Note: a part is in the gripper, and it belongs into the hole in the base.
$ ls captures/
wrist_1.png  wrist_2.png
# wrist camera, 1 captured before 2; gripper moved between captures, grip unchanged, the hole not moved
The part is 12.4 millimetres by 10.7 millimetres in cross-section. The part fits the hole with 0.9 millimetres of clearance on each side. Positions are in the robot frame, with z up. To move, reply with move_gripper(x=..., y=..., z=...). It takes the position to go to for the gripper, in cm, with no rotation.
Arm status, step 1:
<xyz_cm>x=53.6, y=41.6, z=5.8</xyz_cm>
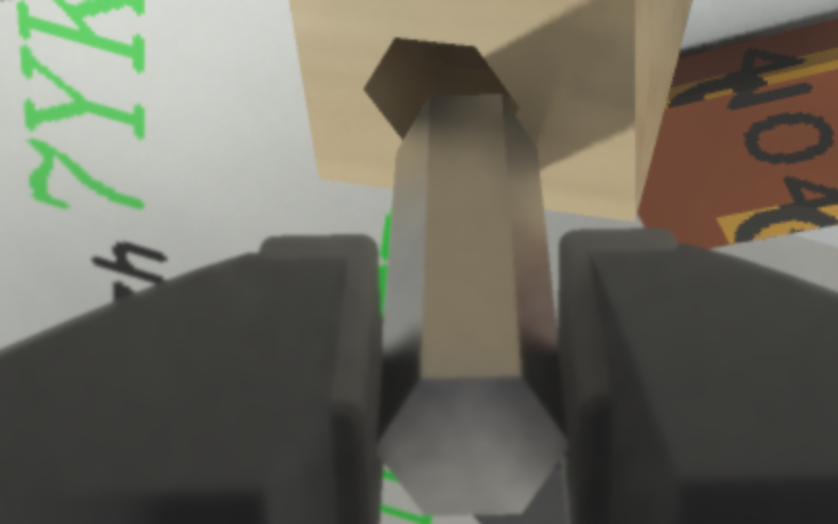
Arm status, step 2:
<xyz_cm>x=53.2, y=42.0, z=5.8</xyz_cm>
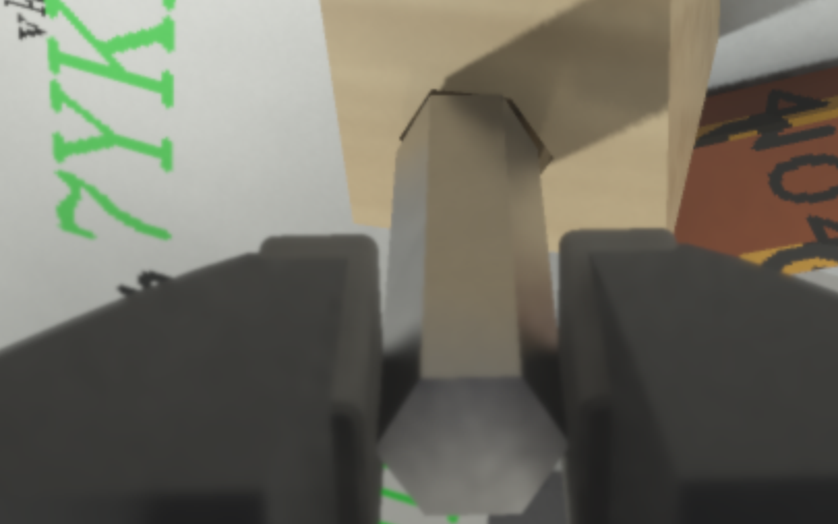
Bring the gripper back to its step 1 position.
move_gripper(x=53.6, y=41.6, z=5.8)
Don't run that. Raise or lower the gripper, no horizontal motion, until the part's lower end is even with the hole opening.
move_gripper(x=53.2, y=42.0, z=5.6)
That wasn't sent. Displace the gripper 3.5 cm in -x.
move_gripper(x=49.7, y=42.0, z=5.8)
